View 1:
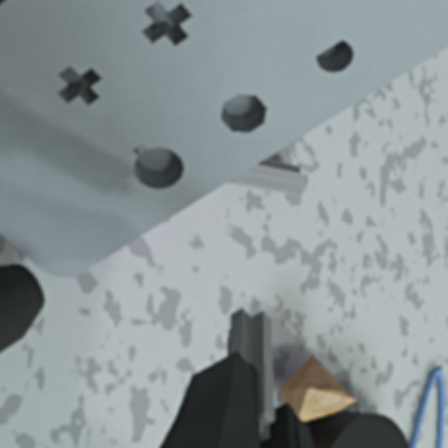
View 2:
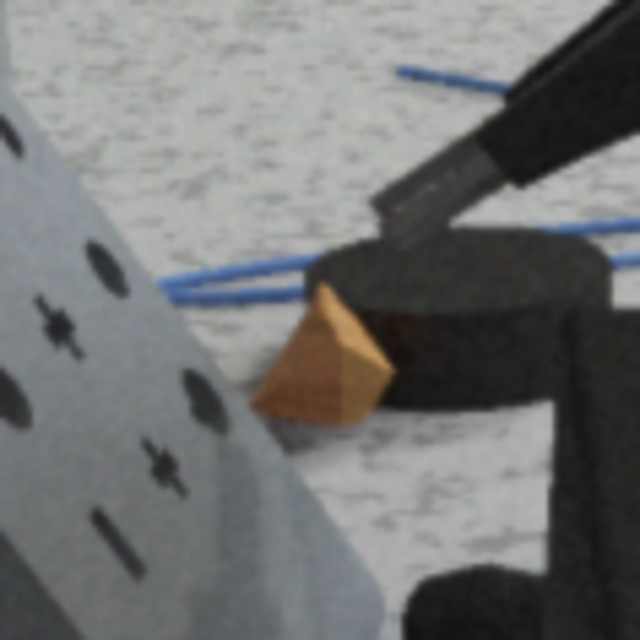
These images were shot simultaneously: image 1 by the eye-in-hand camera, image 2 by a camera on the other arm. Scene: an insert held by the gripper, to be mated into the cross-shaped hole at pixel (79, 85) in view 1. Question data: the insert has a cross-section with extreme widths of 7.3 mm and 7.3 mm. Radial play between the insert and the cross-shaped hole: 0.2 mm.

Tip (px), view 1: (249, 322)
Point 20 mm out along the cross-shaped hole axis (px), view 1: (67, 152)
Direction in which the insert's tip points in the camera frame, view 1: [0.01, -0.52, 0.86]
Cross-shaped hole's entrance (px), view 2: (164, 468)
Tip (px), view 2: (386, 224)
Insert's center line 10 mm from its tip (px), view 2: (453, 180)
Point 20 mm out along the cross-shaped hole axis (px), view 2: (316, 369)
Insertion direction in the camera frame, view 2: [-0.78, 0.53, 0.34]
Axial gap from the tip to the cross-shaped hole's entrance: 0.0222 m
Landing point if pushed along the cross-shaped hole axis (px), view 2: (235, 326)
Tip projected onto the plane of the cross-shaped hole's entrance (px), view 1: (240, 239)

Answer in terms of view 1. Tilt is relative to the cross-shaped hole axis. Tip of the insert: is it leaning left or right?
Right.

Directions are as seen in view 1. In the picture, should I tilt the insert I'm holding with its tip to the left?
Yes

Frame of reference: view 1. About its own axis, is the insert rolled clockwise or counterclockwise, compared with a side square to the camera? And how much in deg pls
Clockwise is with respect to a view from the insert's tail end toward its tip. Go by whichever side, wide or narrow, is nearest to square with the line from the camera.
Counterclockwise, 35 degrees

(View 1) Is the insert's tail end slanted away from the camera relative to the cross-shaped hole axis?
No

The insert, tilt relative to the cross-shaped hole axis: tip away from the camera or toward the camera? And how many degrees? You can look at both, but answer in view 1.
Away, 7 degrees

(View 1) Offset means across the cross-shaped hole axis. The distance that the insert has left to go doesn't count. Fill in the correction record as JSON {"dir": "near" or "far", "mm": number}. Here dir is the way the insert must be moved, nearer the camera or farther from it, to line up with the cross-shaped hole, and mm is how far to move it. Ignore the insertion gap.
{"dir": "near", "mm": 32.6}

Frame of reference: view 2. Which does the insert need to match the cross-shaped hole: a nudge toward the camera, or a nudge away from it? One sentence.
It needs a nudge toward the camera.

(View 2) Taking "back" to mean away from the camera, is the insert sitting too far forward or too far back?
too far back

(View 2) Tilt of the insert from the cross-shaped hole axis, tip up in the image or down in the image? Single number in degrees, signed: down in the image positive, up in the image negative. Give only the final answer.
-1
